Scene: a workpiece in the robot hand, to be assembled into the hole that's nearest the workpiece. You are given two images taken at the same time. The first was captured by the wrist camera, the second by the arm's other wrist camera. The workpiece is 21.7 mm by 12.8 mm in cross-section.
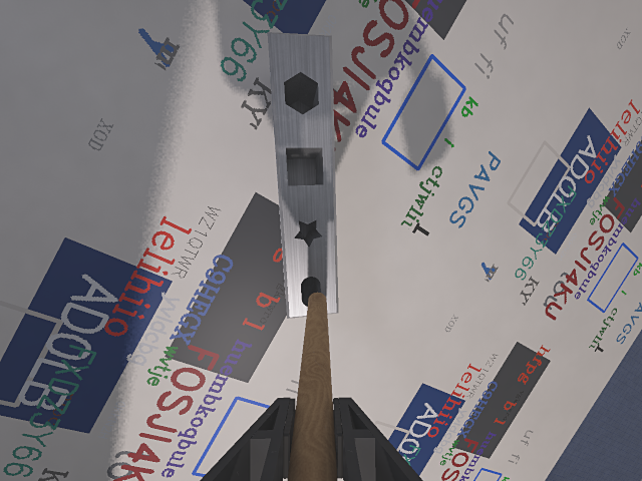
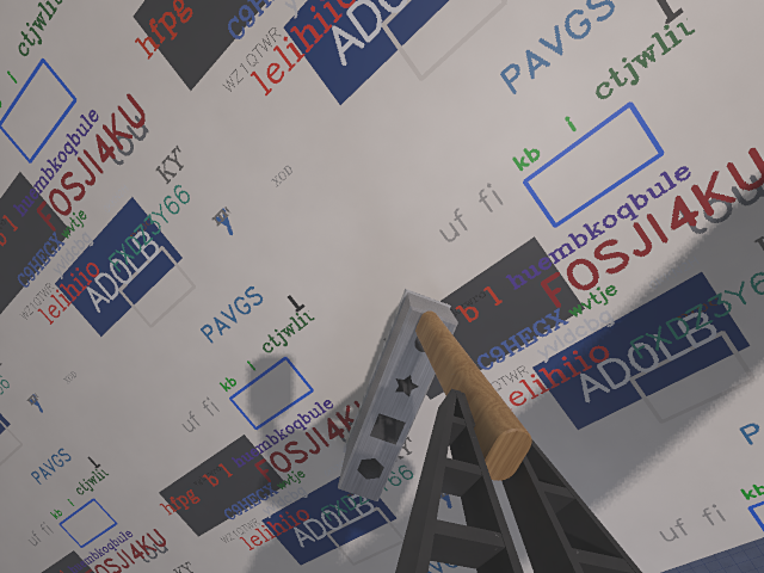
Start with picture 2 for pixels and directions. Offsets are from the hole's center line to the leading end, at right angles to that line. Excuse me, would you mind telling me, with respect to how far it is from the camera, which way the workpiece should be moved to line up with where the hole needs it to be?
Farther from the camera
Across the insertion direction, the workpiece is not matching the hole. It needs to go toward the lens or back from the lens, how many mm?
Back from the lens, 10.9 mm.
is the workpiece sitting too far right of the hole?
yes
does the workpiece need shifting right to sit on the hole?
no
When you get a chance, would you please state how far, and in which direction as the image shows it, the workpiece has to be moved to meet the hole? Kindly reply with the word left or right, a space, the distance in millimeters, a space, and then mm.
left 3.1 mm
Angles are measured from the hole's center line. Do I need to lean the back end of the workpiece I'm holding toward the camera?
Yes.
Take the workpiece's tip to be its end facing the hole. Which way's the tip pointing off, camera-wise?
Toward the camera.
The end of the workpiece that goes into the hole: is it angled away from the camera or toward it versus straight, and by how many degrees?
Toward the camera, 4°
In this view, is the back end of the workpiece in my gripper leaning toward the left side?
No
